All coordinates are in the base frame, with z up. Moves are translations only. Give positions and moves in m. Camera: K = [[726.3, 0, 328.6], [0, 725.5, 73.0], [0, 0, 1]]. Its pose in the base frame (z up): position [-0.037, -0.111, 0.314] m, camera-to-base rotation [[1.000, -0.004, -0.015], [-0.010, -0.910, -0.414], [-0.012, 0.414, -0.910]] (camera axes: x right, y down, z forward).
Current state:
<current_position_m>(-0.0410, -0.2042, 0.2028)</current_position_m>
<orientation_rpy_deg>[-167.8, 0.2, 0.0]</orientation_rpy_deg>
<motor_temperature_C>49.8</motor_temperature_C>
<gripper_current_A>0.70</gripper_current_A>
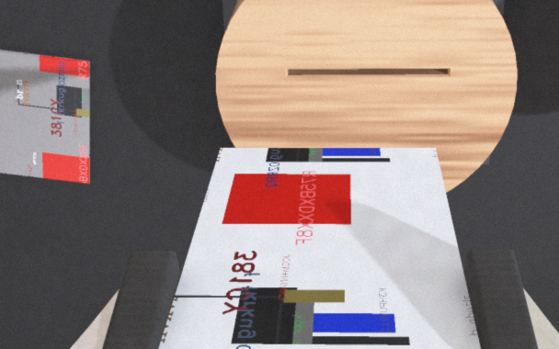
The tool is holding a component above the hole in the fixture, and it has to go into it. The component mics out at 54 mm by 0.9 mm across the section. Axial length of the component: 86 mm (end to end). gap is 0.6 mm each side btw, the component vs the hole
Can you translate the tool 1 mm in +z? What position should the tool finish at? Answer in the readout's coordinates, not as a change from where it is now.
(-0.0410, -0.2042, 0.2038)
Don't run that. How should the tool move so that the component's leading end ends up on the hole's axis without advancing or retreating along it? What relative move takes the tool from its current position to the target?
(0.0127, -0.0103, 0.0000)
